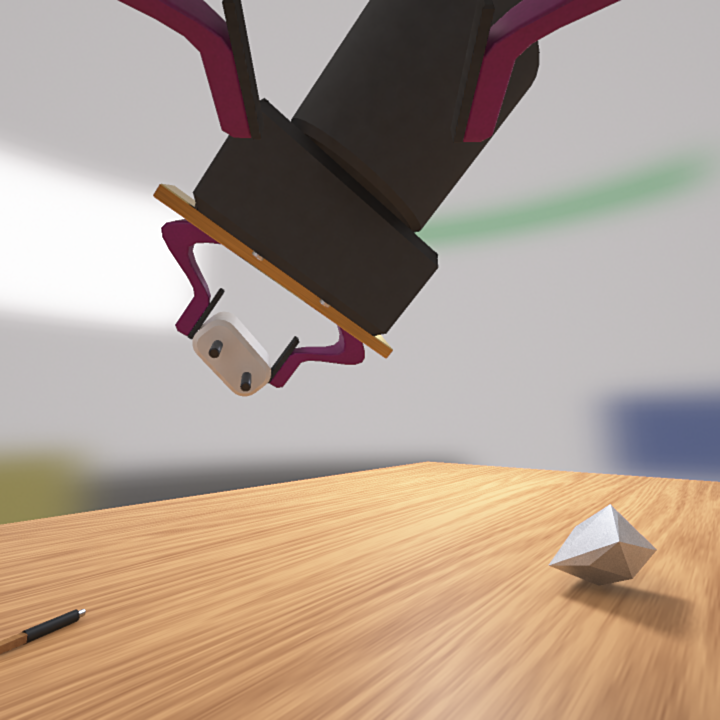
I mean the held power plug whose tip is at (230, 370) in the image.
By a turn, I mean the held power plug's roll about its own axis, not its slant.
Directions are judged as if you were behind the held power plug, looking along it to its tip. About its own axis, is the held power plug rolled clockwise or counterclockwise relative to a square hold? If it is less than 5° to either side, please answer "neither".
Counterclockwise
